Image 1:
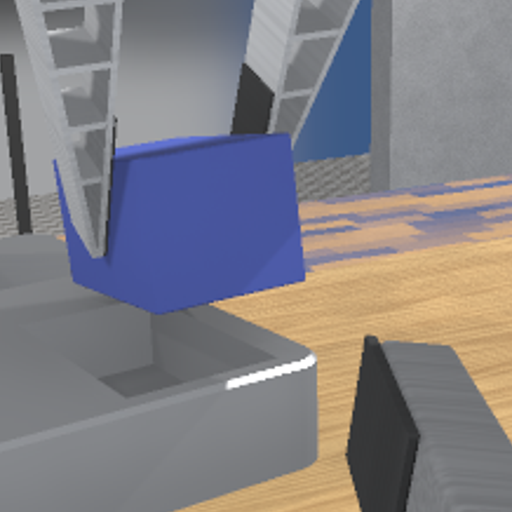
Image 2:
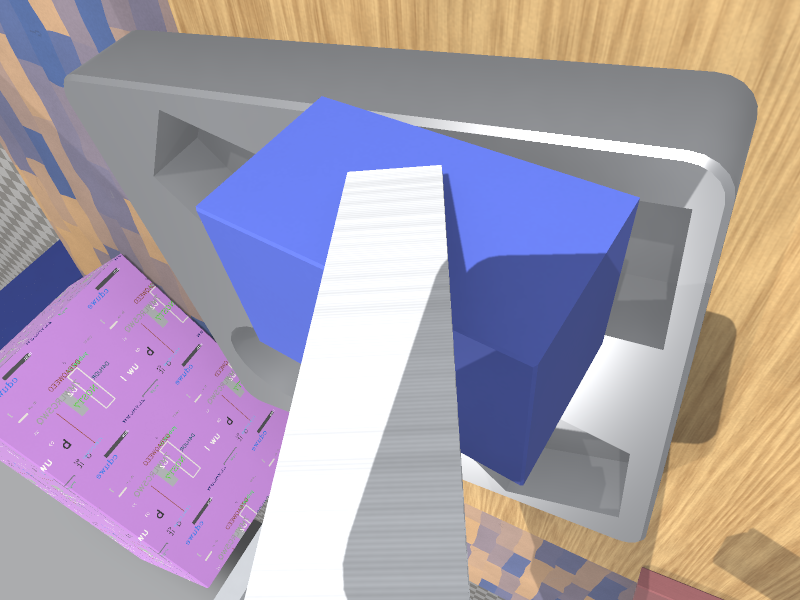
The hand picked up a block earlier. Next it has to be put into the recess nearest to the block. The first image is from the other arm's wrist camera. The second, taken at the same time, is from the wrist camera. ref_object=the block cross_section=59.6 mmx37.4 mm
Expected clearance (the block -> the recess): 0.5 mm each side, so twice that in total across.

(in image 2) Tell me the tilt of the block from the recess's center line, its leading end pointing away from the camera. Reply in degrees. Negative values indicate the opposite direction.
-4
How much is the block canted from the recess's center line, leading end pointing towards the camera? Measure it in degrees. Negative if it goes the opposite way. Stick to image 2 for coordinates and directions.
4
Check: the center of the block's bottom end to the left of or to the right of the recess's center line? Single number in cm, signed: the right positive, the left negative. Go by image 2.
-1.3
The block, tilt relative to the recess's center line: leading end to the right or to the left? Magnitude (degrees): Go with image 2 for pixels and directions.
6 degrees right
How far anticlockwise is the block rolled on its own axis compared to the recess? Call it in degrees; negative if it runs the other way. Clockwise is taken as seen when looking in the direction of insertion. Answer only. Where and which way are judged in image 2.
-6
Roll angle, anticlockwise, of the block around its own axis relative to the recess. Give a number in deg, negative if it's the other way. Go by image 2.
-6
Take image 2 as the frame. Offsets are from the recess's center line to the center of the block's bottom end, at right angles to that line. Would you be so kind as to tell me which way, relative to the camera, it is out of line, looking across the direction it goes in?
Toward the camera
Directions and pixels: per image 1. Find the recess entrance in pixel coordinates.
(139, 340)
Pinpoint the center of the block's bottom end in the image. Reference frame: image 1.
(179, 282)
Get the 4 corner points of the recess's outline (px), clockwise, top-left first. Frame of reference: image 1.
(18, 325), (148, 297), (278, 357), (126, 398)
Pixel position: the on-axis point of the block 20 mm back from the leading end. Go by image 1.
(168, 203)
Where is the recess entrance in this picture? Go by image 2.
(523, 255)
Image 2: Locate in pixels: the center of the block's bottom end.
(465, 220)
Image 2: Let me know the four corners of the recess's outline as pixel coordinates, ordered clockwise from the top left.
(381, 159), (692, 209), (663, 350), (411, 285)
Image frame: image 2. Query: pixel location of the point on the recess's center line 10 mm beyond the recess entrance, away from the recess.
(506, 288)
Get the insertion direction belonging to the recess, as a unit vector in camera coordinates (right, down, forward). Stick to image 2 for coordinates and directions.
[0.46, -0.70, 0.55]
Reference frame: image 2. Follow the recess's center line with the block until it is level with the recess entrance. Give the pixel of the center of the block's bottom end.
(486, 188)
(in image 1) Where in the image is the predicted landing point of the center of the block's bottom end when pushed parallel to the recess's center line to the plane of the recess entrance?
(181, 319)
